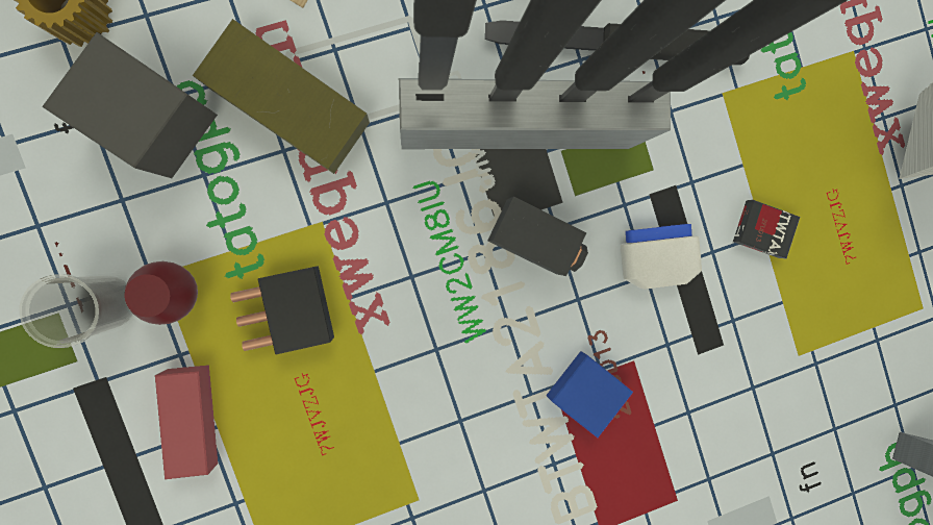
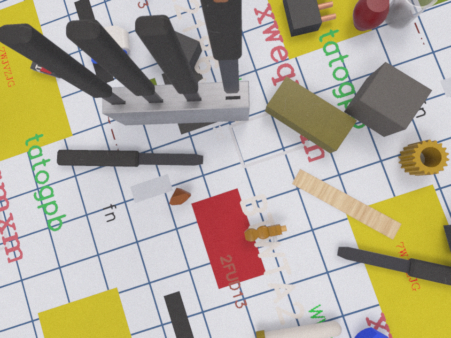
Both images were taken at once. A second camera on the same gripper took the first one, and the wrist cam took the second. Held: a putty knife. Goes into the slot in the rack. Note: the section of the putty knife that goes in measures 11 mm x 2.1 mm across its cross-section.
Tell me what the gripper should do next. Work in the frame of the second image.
It's lined up and straight, so slide it straight in.
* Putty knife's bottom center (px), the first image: (431, 88)
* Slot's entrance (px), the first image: (430, 97)
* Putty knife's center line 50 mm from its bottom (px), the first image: (438, 39)
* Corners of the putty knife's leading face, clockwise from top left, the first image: (421, 87), (441, 87), (441, 90), (421, 89)
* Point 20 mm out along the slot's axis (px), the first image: (432, 82)
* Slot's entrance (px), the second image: (232, 97)
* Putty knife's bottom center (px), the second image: (232, 92)
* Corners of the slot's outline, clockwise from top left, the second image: (225, 96), (240, 95), (240, 99), (225, 99)
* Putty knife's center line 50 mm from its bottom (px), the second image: (228, 62)
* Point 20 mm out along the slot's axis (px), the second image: (231, 88)
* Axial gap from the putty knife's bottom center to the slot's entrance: 11.8 mm
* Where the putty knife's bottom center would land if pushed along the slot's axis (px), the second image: (232, 97)
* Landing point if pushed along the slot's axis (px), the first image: (430, 97)
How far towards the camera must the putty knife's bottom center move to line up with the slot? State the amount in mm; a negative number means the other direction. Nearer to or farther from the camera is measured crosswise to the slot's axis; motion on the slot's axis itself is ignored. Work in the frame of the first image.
0.1
